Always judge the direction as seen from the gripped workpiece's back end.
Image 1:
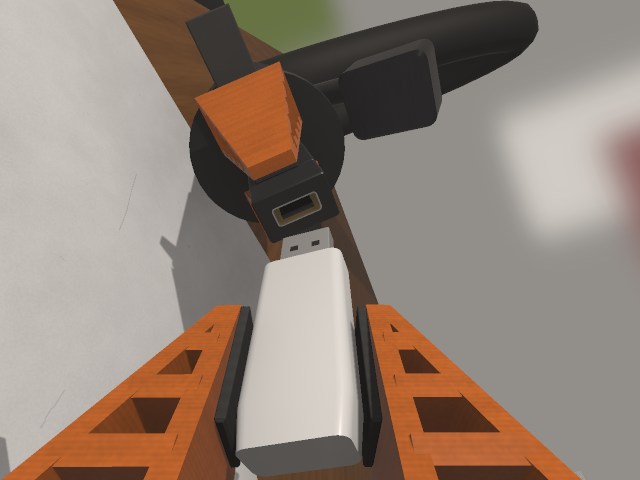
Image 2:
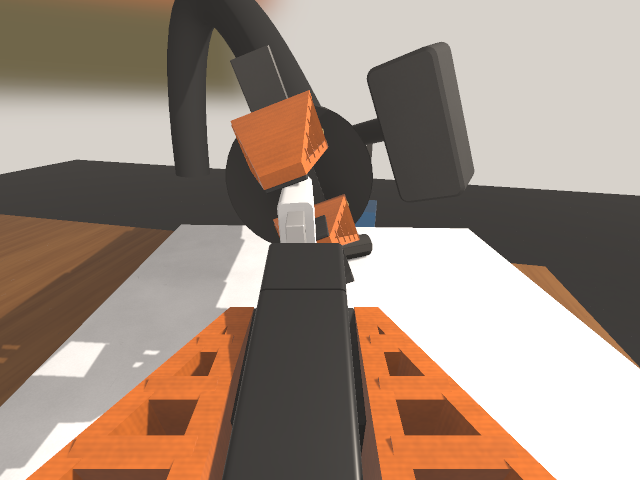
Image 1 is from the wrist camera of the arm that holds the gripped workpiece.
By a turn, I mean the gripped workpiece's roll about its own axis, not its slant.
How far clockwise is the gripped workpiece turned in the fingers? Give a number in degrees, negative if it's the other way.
-17
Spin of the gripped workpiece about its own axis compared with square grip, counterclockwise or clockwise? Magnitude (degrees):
17° counterclockwise
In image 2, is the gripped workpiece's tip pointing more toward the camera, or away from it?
Toward
